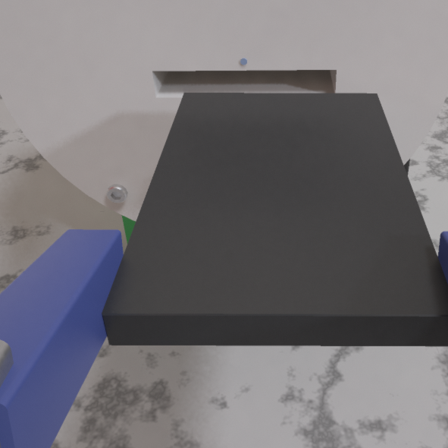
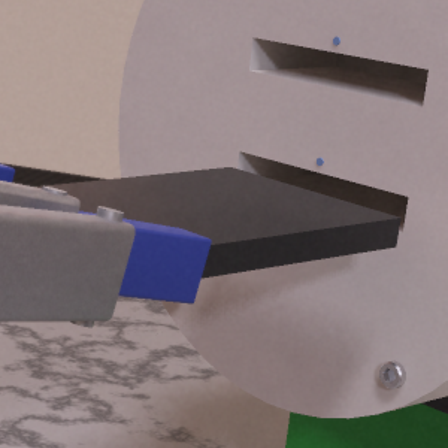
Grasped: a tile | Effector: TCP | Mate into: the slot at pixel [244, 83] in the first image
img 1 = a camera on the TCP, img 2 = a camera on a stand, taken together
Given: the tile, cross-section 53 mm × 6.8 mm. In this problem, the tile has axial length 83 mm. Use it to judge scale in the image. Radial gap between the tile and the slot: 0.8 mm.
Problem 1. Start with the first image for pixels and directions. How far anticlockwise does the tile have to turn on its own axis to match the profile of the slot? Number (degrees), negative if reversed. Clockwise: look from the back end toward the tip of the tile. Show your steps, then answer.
Across its tip, its midline runs from [185, 103] to [375, 104]
Matched to the slot, that would run from [185, 104] to [375, 103]
So it's rolled about 1° clockwise
So: 1
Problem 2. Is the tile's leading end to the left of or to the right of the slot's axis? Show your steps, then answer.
Tip at [280, 104], slot at [244, 83]
Gap along the axis ≈ 14.5 mm
Pushed straight in, it lands at [280, 84]
Its miss has a component of 35.5 px to the right
Scale that way ≈ 3.33 px/mm
Offset = 35.5 / 3.33 = 10.7 mm
So: right
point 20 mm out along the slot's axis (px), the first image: [240, 112]
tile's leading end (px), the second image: [309, 204]
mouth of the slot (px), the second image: [316, 189]
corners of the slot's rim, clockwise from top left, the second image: [239, 151], [408, 196], [402, 232], [235, 182]
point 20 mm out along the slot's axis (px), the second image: [260, 196]
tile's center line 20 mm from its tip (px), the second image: [250, 212]
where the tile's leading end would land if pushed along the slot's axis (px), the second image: [350, 199]
